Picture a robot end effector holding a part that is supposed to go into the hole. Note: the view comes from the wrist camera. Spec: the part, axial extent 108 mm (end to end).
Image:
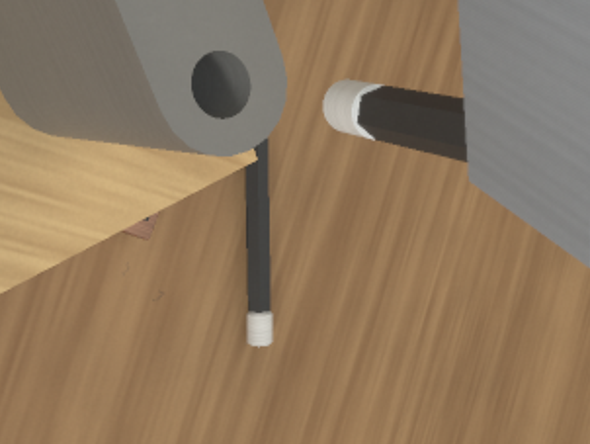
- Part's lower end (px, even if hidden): [344, 105]
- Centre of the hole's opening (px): [221, 84]
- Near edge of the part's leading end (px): [326, 104]
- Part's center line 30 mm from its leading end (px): [455, 128]
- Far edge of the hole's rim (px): [250, 86]
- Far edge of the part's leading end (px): [361, 106]
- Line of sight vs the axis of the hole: 33°
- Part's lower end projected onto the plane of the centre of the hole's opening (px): [193, 95]
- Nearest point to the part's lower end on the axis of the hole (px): [372, 93]
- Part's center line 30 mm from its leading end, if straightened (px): [495, 115]

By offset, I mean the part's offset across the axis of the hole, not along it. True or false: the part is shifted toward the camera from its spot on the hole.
True

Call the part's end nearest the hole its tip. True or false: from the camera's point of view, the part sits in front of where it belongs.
True

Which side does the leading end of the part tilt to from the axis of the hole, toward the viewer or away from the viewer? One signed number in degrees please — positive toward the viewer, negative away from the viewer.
-12

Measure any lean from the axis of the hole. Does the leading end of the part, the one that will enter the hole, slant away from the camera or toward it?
away
